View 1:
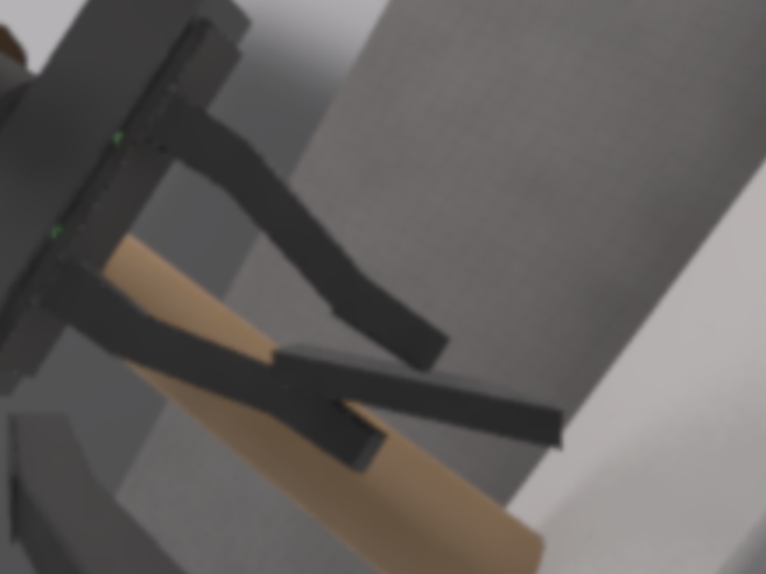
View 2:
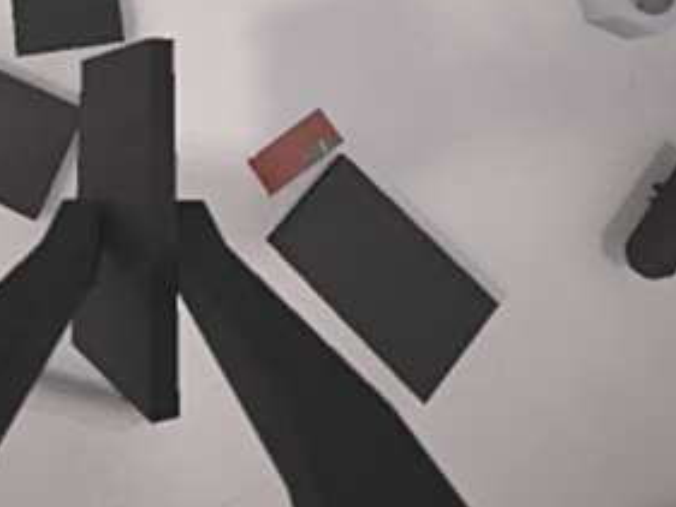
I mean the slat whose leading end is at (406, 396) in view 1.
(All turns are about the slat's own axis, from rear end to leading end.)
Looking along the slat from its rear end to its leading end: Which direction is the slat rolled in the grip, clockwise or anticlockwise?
Clockwise
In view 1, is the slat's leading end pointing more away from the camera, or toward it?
Toward
